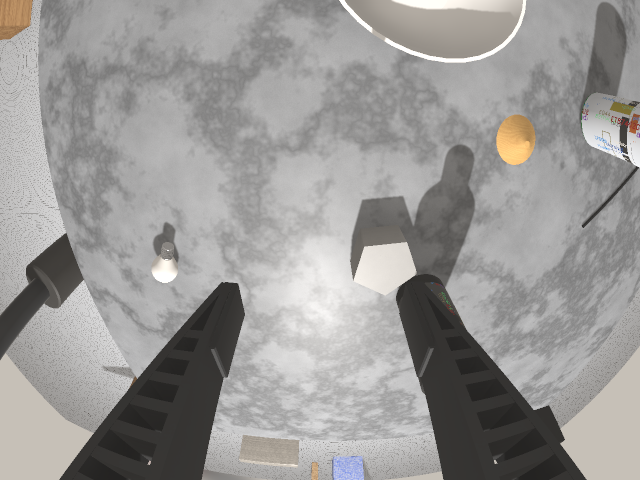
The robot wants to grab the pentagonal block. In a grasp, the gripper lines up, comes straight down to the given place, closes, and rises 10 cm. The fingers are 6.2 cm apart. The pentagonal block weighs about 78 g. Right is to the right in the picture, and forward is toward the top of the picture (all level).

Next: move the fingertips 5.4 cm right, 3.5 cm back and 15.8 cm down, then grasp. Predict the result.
The fingers miss it, and close on air.

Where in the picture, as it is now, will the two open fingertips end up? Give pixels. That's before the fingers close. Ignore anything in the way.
(347, 213) and (411, 214)
